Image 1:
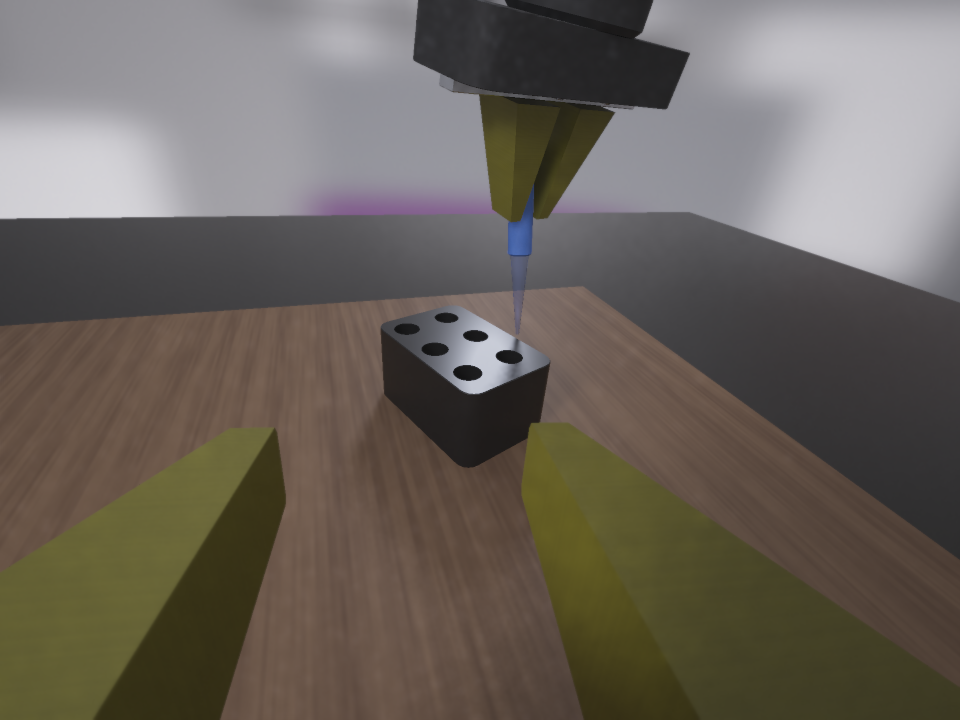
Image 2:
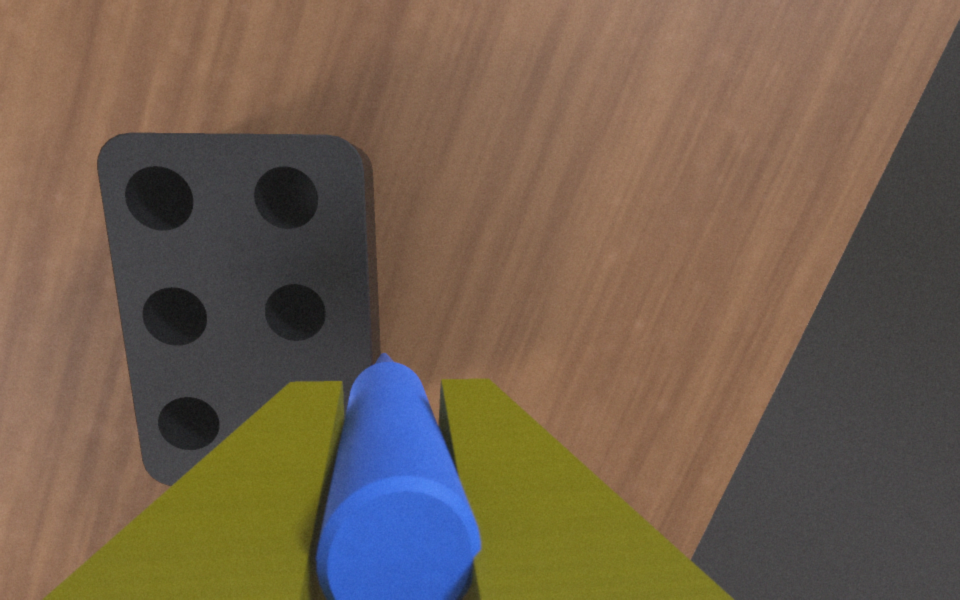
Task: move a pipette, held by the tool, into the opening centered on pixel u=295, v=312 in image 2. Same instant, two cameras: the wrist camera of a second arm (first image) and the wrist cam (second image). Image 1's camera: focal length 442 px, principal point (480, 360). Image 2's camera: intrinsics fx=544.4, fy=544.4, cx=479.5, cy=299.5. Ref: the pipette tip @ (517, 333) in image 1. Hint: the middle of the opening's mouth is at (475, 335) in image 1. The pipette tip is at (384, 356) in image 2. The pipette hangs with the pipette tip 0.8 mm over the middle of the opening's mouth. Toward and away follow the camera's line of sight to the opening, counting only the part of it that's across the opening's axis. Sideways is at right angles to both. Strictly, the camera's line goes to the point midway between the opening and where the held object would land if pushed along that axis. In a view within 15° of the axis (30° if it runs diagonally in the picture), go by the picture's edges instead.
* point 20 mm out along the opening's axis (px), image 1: (477, 307)
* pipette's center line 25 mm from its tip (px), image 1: (518, 296)
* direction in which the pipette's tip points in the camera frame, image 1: [0.00, 0.93, 0.37]
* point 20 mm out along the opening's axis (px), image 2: (280, 332)
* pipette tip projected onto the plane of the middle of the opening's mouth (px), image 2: (384, 355)
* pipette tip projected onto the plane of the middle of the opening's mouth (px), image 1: (517, 334)
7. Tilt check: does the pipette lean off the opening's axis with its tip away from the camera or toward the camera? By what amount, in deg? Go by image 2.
10 degrees away
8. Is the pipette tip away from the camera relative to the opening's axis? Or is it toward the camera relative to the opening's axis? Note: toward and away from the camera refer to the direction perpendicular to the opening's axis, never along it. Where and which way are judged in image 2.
away
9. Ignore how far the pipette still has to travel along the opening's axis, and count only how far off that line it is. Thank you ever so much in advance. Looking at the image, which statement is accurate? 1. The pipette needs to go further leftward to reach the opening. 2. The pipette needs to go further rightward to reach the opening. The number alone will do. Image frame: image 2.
1
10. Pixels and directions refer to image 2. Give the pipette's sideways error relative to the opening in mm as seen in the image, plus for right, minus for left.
+27.8 mm
